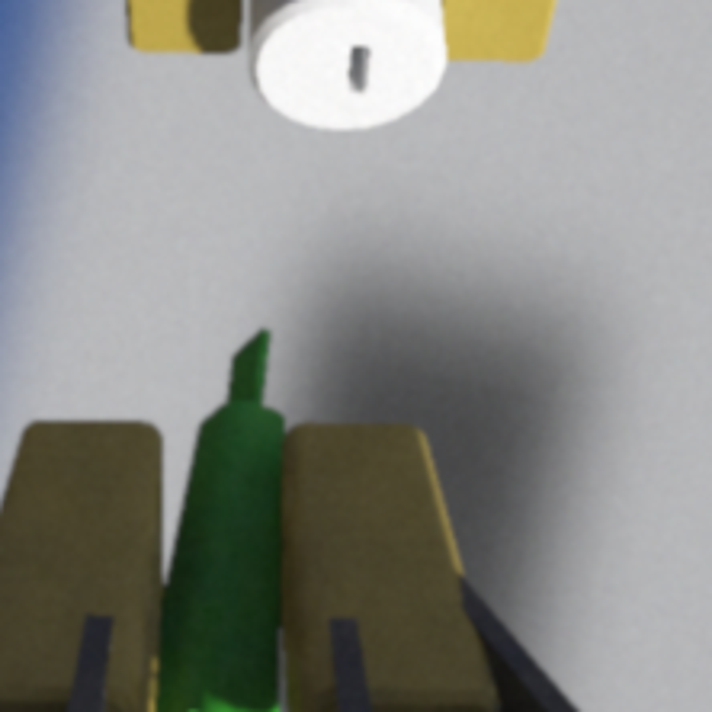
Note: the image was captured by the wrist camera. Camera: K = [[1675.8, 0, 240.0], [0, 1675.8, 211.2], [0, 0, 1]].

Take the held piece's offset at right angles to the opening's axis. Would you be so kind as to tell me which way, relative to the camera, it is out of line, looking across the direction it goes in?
Away from the camera
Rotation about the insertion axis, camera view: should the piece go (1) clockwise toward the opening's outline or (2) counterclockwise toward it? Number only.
2
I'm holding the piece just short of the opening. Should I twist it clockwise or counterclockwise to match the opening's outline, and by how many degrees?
Counterclockwise, 26 degrees.
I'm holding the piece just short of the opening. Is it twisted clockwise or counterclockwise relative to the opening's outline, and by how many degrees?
Clockwise, 26 degrees.
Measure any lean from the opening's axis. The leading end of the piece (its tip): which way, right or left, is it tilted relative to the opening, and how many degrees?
Right, 6°
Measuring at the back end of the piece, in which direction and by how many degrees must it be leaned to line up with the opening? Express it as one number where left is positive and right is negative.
-6°
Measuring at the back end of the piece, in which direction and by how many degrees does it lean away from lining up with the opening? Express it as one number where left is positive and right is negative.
+6°
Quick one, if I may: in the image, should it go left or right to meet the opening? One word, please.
right
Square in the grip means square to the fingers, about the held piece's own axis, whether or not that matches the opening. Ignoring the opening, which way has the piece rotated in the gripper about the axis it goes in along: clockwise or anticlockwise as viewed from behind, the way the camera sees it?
clockwise
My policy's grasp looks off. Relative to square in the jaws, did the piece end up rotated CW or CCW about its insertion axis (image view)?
CW
